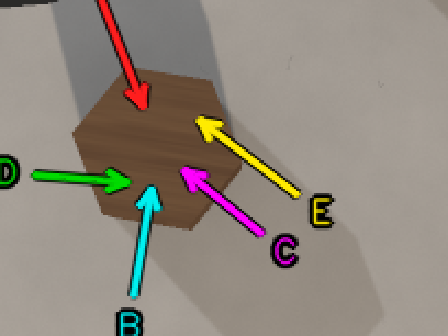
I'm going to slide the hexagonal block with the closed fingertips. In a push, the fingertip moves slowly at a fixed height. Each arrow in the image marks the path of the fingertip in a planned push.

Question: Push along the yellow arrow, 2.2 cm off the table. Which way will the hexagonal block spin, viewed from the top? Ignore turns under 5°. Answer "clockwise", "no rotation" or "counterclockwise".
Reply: counterclockwise

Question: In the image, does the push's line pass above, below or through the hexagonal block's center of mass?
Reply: Above it

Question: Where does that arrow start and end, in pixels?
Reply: From [296, 194] to [200, 120]
